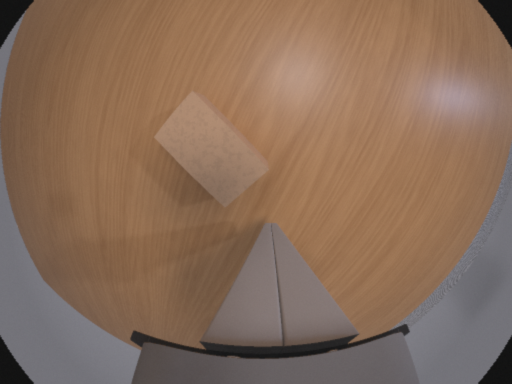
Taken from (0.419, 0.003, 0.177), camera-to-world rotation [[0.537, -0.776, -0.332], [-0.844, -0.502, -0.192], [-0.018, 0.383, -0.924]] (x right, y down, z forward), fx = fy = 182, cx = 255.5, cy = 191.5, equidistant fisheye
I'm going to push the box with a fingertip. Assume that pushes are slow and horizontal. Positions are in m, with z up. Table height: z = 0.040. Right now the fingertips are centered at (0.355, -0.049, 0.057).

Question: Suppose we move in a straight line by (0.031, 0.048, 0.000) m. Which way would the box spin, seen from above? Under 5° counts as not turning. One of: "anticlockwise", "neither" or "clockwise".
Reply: anticlockwise

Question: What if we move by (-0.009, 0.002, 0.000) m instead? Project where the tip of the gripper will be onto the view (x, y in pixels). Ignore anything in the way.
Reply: (261, 236)
